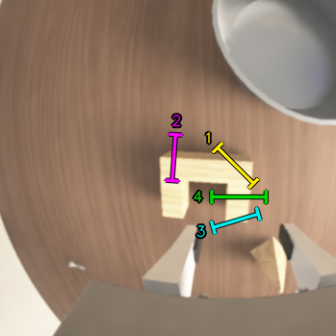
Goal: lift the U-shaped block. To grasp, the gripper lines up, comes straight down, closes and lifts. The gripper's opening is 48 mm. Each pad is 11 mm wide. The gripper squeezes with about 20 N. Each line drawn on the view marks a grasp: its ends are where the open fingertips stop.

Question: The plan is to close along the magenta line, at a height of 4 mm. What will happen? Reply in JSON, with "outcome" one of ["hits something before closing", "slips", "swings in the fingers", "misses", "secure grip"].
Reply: {"outcome": "hits something before closing"}
